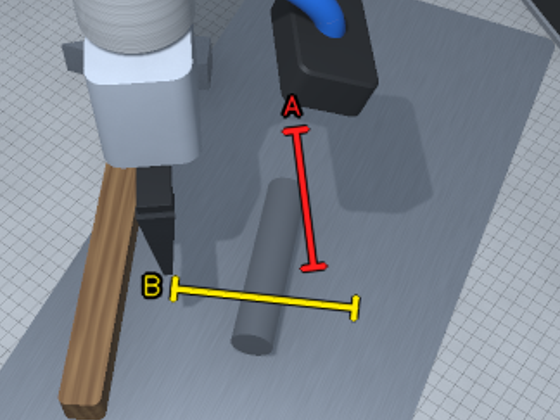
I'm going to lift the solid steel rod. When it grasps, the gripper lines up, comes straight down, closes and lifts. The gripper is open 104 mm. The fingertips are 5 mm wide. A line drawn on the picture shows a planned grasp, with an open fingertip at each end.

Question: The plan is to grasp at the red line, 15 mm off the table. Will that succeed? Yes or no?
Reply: No
